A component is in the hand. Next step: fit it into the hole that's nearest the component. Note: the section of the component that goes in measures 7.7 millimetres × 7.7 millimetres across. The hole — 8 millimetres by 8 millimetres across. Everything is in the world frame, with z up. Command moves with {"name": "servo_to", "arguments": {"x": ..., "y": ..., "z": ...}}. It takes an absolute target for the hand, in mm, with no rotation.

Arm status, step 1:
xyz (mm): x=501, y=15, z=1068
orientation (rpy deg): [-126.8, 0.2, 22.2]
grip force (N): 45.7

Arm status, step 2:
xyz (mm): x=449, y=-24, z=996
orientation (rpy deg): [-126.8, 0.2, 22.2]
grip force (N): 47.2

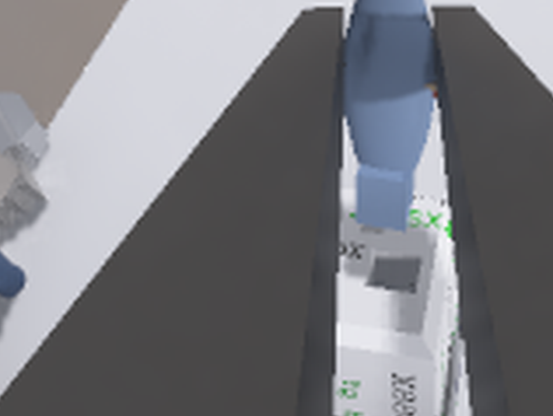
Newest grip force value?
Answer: 47.2 N
